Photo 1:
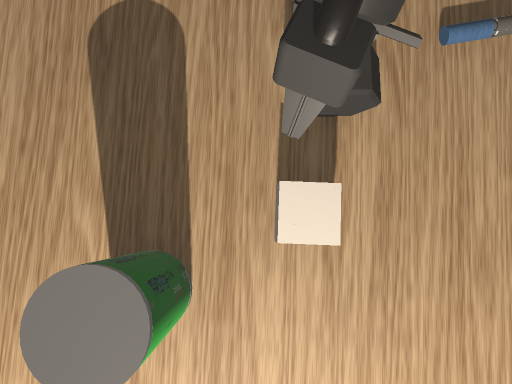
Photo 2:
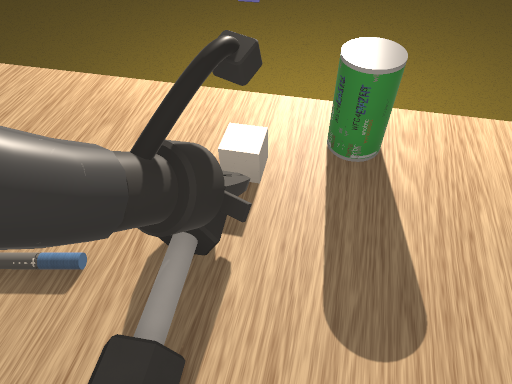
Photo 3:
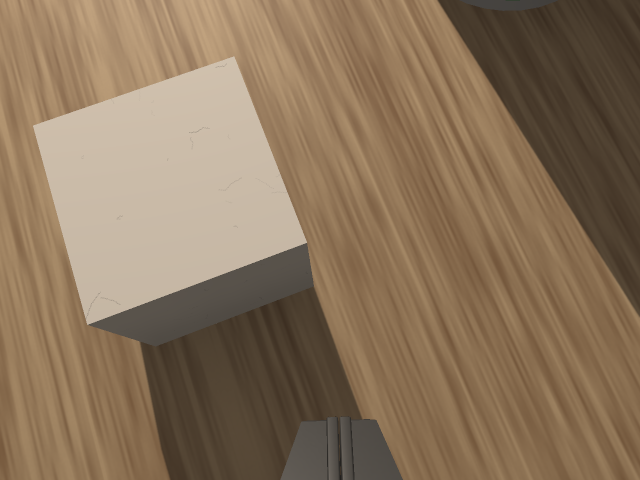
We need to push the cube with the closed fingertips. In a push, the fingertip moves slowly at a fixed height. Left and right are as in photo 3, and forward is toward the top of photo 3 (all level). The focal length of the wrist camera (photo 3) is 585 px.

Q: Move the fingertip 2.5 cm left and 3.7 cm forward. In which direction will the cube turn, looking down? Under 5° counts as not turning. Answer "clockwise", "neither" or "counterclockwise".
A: neither

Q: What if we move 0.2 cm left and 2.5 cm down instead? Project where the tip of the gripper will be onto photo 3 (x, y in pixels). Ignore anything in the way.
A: (330, 431)
